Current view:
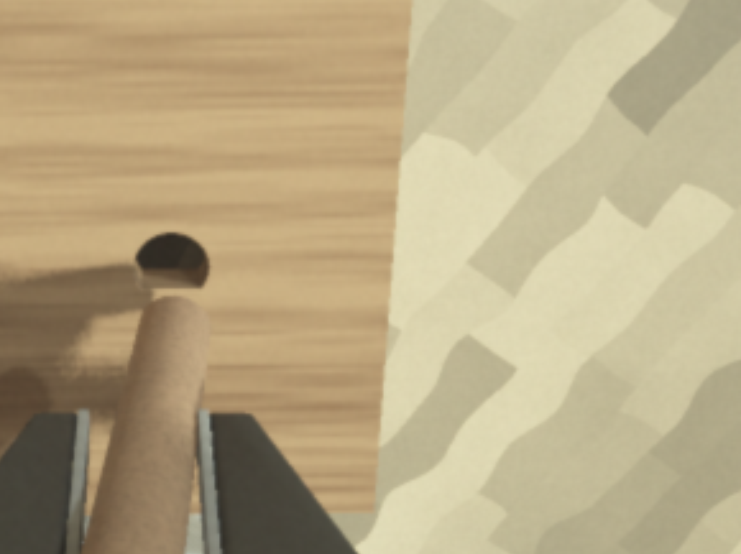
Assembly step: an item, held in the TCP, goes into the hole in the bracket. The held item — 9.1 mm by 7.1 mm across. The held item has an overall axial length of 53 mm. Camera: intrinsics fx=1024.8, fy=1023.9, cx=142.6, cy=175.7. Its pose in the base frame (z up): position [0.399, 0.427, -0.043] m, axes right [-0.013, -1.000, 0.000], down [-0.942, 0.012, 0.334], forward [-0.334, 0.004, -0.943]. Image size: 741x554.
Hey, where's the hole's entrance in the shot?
[171, 267]
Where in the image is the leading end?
[174, 327]
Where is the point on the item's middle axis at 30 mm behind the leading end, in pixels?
[147, 475]
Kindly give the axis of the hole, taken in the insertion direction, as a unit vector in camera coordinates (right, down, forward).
[0.00, -0.33, 0.94]
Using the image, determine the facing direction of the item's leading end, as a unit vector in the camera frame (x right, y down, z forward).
[0.12, -0.35, 0.93]
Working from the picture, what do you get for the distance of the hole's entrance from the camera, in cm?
14.0 cm
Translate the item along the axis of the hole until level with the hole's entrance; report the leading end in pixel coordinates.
[172, 285]
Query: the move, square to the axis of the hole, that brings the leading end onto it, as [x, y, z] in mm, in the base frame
[2.7, 0.1, 0.0]
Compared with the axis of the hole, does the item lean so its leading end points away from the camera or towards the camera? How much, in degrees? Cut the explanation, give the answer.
Towards, 1°
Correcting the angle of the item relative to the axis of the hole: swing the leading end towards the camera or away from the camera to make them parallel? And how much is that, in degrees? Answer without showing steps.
Away, 1°
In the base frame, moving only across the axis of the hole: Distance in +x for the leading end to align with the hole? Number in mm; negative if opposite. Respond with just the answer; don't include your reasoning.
3
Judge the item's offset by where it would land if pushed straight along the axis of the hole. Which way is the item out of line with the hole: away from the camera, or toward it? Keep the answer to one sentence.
It is out of line away from the camera.
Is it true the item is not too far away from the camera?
No
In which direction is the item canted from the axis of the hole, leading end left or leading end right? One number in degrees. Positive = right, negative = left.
7
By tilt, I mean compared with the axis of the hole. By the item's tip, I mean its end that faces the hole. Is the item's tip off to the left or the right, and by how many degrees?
The right, 7°
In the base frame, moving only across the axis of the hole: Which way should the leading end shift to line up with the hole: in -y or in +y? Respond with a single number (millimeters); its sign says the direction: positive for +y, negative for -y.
0
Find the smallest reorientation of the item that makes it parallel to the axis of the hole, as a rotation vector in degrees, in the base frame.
[7, 1, 0]
